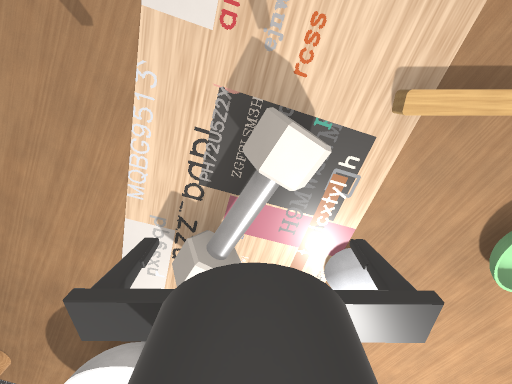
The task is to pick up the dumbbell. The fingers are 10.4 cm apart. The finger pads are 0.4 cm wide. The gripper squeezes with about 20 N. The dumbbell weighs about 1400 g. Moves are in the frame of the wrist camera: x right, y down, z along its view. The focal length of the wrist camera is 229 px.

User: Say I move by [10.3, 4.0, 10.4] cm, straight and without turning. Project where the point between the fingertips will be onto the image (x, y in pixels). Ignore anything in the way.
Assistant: [357, 258]

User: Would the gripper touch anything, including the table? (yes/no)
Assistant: no
